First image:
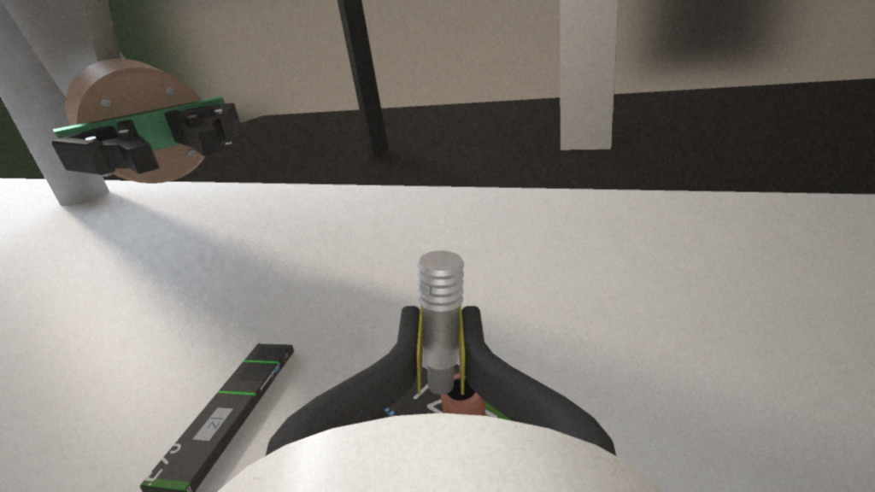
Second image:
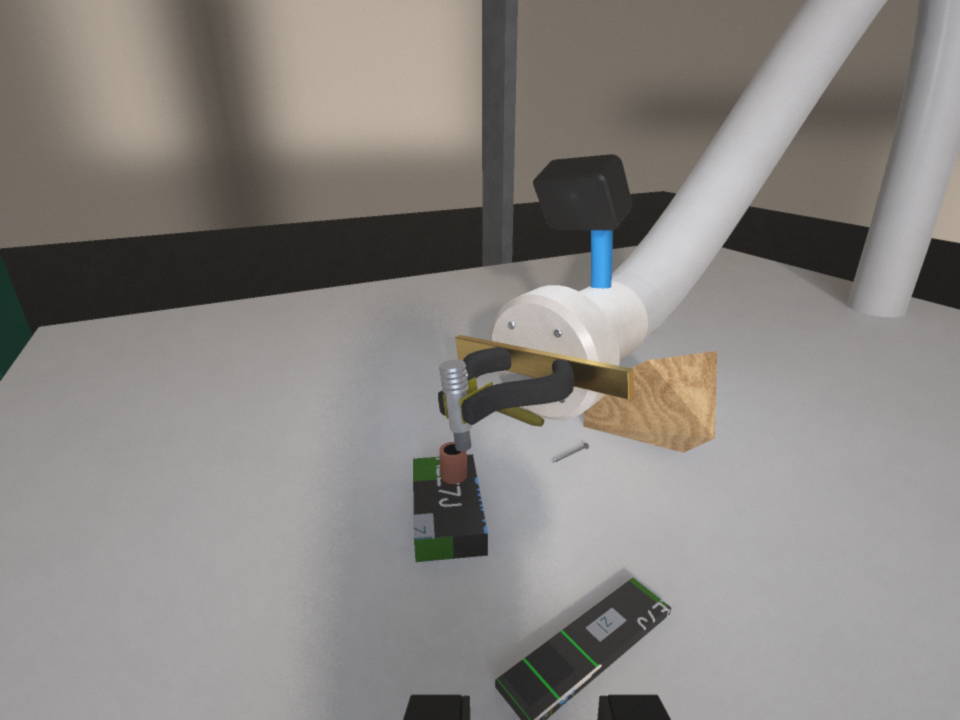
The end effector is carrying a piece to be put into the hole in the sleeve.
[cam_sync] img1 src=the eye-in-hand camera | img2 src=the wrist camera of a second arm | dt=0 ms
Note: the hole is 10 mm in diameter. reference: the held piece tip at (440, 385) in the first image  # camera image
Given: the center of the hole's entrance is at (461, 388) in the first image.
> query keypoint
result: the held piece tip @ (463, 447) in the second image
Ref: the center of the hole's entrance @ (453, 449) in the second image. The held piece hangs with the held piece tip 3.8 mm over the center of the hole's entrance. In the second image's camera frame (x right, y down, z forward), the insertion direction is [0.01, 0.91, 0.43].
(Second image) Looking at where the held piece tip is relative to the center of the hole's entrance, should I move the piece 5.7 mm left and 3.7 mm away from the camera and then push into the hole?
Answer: No. Swing the piece's upper end 5.9 degrees right and 4.2 degrees toward the camera, pivoting on its tip. Then make that move, and guide it straight in.
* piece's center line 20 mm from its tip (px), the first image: (440, 337)
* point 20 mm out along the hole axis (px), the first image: (454, 343)
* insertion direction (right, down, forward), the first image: [0.12, 0.89, 0.44]
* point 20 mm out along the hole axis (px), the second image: (452, 417)
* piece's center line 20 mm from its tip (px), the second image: (458, 413)
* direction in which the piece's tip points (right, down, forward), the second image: [0.11, 0.93, 0.36]
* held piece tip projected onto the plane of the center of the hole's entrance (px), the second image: (463, 453)
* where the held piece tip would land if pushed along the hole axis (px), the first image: (442, 393)
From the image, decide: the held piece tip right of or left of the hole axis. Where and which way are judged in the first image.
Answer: left
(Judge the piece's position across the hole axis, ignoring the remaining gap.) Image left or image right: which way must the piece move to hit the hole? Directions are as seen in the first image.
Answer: Image right
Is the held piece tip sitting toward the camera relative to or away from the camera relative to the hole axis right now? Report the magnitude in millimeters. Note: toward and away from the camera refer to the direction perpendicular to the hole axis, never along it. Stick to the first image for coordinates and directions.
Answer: toward, 0.8 mm
